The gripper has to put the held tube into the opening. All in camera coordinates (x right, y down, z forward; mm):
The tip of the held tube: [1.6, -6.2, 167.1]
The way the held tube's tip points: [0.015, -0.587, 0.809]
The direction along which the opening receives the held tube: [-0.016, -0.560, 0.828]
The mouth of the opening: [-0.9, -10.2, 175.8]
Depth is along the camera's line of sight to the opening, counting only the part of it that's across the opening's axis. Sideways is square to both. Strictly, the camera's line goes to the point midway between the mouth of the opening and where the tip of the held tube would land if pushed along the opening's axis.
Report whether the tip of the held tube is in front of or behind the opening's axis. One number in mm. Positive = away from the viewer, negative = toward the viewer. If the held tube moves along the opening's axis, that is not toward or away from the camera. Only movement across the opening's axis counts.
-1.5
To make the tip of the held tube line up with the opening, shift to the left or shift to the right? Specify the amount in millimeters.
left, 2.4 mm
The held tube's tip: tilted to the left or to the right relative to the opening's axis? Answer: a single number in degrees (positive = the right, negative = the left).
+2
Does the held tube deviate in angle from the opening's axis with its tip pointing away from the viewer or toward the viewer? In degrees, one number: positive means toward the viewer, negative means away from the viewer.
+2
